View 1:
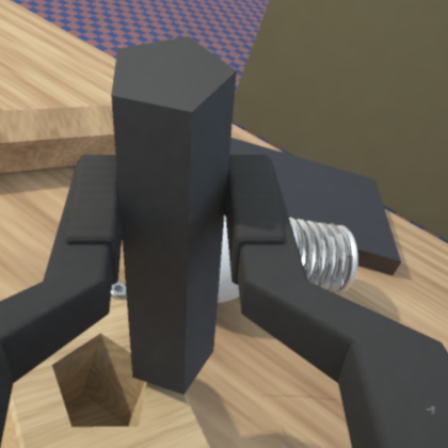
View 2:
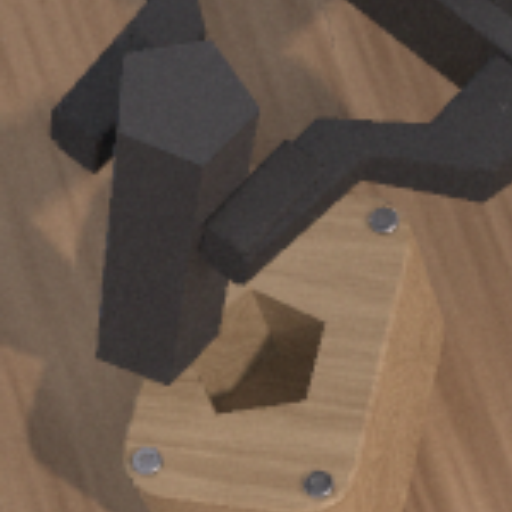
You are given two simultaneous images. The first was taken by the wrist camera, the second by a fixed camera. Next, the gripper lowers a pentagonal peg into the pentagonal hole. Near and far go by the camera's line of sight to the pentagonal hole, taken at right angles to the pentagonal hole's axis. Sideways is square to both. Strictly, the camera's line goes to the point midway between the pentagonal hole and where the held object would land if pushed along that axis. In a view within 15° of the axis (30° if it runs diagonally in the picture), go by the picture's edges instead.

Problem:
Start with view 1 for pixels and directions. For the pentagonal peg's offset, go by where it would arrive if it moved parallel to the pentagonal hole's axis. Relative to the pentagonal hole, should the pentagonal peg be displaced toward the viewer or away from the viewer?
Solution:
Toward the viewer

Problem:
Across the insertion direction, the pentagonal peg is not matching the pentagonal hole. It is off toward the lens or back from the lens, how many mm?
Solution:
Back from the lens, 11.7 mm.

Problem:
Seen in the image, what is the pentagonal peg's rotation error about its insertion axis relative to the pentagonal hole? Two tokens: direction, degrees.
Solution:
clockwise 26.1

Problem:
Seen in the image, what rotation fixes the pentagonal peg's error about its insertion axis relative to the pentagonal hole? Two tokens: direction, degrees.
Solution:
anticlockwise 26.1

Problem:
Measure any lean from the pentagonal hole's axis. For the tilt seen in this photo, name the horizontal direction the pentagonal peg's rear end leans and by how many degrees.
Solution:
Left, 12.0°

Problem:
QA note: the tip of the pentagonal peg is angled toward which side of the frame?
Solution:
Right

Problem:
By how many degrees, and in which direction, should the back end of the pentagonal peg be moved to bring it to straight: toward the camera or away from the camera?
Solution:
11.4°, away from the camera

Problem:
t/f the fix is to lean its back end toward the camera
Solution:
false

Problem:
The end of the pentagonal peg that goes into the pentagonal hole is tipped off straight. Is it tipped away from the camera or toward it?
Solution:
away

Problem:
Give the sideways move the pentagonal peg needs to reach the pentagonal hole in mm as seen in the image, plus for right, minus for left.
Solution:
-12.7 mm

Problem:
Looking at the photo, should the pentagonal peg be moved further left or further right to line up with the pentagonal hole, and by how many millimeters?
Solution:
Further left, 12.7 mm
